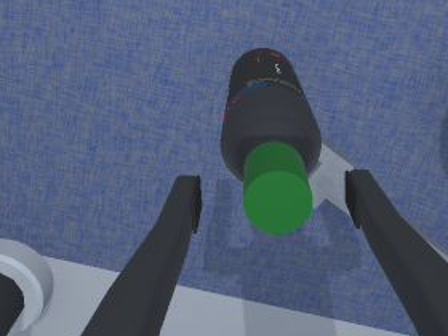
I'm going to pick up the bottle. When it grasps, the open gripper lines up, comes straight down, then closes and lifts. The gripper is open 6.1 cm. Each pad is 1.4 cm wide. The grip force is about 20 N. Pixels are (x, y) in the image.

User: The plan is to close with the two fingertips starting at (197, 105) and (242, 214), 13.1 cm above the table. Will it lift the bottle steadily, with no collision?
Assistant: No.
